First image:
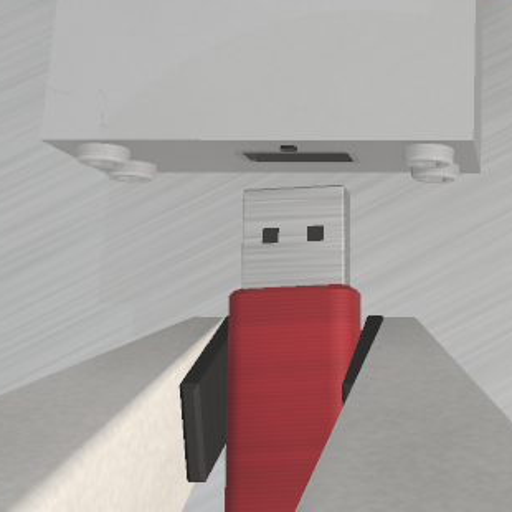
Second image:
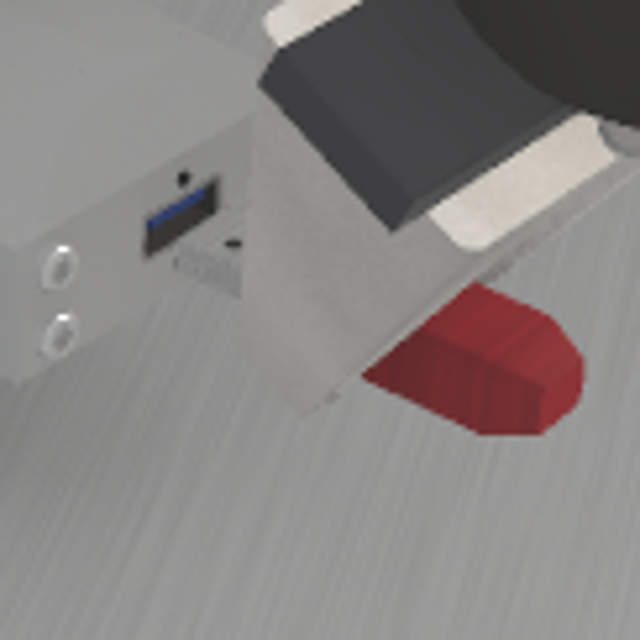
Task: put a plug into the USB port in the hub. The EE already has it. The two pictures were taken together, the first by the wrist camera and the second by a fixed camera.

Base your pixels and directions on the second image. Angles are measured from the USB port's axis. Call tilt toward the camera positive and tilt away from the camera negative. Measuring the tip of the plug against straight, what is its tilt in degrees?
+2°
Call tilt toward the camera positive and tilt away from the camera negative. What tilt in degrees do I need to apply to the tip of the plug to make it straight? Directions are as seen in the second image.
-2°
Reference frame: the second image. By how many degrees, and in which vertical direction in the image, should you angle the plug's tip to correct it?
2° up
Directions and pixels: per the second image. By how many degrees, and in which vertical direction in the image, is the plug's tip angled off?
2° down
